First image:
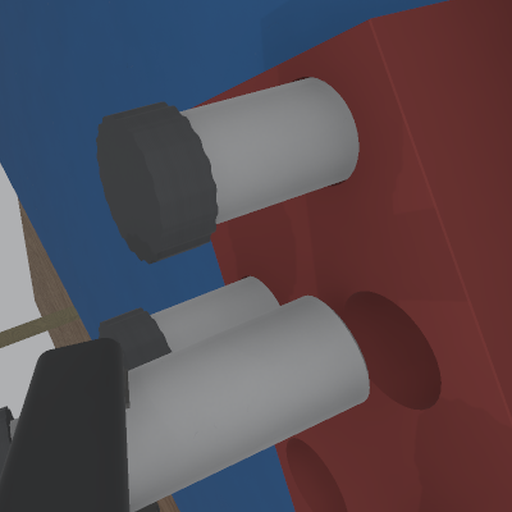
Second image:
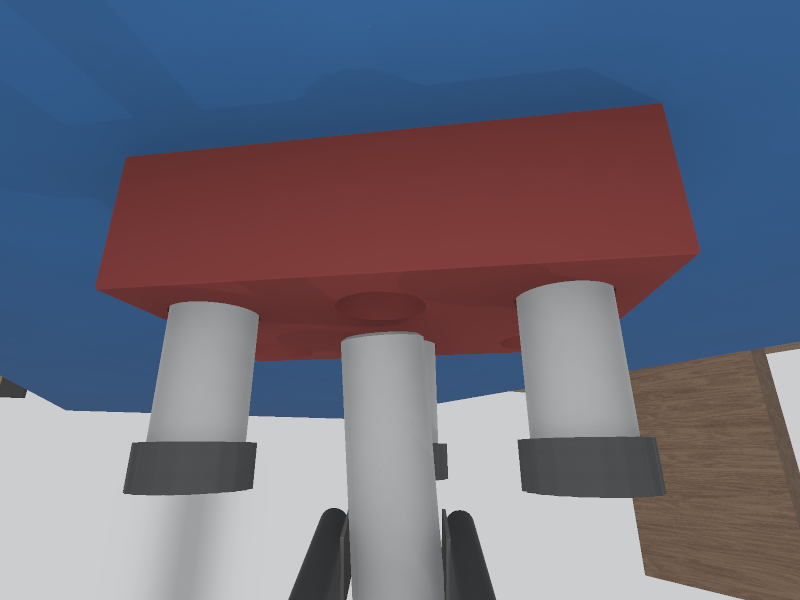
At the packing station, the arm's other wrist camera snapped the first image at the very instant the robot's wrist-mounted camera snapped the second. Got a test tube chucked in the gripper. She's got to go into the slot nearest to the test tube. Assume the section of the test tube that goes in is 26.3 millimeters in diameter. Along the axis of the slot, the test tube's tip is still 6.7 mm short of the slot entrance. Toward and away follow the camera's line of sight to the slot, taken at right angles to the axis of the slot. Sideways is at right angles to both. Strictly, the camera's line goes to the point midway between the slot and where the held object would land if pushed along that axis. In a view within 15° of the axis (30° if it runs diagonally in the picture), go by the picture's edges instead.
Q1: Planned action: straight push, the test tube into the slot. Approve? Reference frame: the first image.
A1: No. Tilt the test tube's rear end 8° nearer to the camera, pivoting on its tip. Move the test tube 5.4 mm toward the bottom of the picture and 8.6 mm nearer to the camera. Then push it straight in.
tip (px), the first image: (334, 345)
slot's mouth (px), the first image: (387, 348)
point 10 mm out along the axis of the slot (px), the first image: (354, 364)
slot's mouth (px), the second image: (380, 307)
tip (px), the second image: (382, 337)
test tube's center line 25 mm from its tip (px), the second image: (387, 418)
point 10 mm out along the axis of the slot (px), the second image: (380, 339)
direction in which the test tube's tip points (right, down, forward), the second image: [-0.07, -0.98, 0.21]
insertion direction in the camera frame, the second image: [-0.01, -0.94, 0.33]
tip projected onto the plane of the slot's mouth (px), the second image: (382, 317)
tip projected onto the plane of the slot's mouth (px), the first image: (355, 336)
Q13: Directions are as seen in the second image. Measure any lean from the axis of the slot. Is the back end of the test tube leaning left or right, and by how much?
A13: Right, 4°
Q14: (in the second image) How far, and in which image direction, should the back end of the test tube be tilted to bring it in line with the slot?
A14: 4° to the left
